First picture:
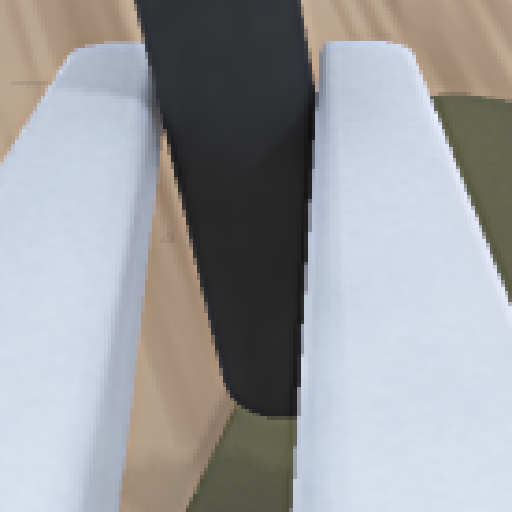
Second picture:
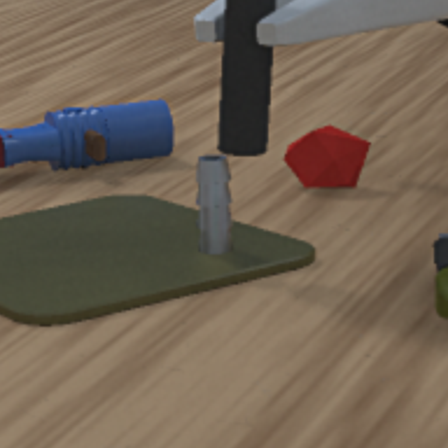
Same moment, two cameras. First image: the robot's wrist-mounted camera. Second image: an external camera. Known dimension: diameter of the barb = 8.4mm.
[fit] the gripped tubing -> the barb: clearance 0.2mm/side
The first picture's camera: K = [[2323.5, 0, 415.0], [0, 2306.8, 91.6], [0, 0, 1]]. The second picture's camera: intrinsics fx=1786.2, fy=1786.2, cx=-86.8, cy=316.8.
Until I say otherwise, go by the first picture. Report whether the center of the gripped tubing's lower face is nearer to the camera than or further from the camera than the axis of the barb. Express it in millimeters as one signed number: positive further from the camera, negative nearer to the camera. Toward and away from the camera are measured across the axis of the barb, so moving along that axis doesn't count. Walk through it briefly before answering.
The first picture: bottom at x=292, y=366, barb at x=386, y=371
The second picture: bottom at x=242, y=150, barb at x=212, y=157
Let g be the gap along the axis, d the offset away from the first picture's camera, and s the offset to the right in the first picture
s ≈ -7.6 mm
In the first picture it looks 0.6 mm out along the axis: 0.67 g + 0.74 d + 0.02 s = 0.6
In the second picture it looks 1.3 mm out along the axis: 0.98 g - 0.18 d + 0.12 s = 1.3
Solving: g = 2.1 mm, d = -0.9 mm
=> -0.9
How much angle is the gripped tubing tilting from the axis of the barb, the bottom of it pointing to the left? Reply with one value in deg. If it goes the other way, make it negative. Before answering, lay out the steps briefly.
Bottom at x=292, y=366
30 mm back along its center line: x=236, y=93
If it were straight, that would be at x=274, y=85
The difference has a component of 37.7 px to the left
At about 13.96 px/mm, that's 37.7 / 13.96 = 2.7 mm
Its rear end leans asin(2.7 / 30) = 5° that way, so its bottom points to the right
=> -5
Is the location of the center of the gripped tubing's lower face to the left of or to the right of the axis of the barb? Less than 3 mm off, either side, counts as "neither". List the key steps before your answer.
Bottom at x=292, y=366, barb at x=386, y=371
Gap along the axis ≈ 2.1 mm
Pushed straight on, it lands at x=293, y=383
Its miss has a component of 93.8 px to the left
Scale that way ≈ 12.34 px/mm
Offset = 93.8 / 12.34 = 7.6 mm
=> left
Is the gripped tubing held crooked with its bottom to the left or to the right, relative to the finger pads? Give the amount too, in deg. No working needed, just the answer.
5 degrees right
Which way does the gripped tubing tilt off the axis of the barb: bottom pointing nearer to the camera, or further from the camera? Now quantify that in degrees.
1 degree further
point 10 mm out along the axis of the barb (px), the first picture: x=384, y=285
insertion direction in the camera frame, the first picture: [0.01, 0.76, 0.66]
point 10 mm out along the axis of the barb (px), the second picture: x=211, y=115
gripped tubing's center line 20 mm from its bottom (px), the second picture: x=247, y=64
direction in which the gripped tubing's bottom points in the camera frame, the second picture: [0.01, 0.94, 0.34]
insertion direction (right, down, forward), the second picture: [0.08, 0.95, 0.29]
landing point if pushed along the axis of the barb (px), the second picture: x=242, y=159
